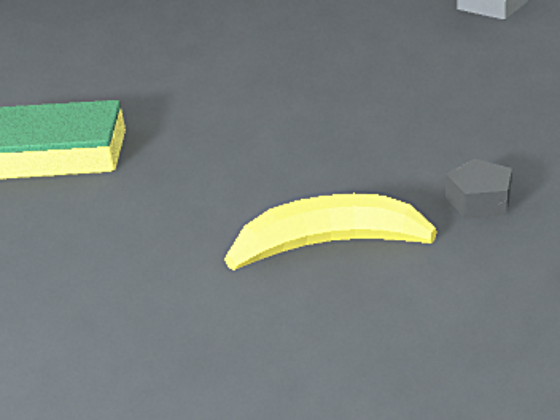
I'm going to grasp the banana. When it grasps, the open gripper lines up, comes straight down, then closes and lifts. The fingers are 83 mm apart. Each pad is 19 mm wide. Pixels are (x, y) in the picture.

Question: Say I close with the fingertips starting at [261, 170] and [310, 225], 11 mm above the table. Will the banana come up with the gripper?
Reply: No.
